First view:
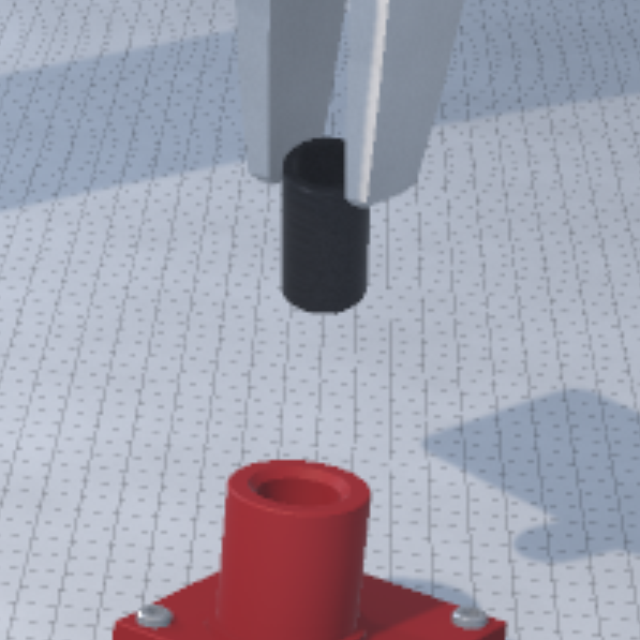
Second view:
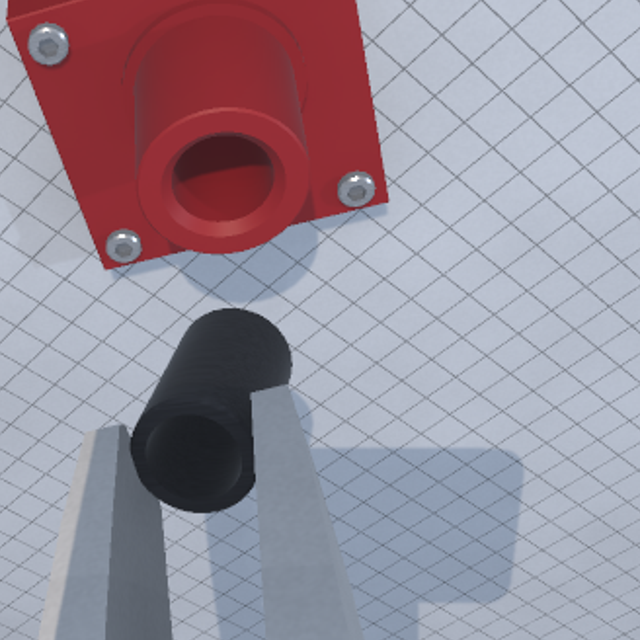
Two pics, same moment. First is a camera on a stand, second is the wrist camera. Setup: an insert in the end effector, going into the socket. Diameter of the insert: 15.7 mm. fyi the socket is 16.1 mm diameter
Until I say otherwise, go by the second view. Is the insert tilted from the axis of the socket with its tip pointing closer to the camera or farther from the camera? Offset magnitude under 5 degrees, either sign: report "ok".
Farther

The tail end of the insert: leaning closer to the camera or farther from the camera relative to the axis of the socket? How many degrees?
Closer, 20 degrees

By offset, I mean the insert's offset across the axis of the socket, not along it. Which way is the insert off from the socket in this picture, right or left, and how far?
Left, 0.8 mm

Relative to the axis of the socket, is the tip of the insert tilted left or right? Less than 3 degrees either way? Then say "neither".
Right

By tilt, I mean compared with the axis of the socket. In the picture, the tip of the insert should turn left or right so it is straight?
left

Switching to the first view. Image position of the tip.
(324, 285)

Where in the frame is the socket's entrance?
(299, 485)

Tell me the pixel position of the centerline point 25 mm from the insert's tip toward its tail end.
(326, 174)

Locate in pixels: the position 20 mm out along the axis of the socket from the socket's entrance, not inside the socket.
(309, 384)

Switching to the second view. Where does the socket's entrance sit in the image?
(223, 186)

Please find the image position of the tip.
(234, 362)

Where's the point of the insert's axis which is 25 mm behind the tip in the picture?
(197, 449)

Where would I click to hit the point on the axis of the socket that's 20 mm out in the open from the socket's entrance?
(231, 268)

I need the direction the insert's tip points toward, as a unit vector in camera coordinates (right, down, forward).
[0.26, -0.50, 0.82]

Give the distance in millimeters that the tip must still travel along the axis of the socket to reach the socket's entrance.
39.0 mm

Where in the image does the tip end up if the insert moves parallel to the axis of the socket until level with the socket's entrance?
(218, 189)

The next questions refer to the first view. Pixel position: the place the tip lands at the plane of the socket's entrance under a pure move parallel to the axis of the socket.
(304, 486)
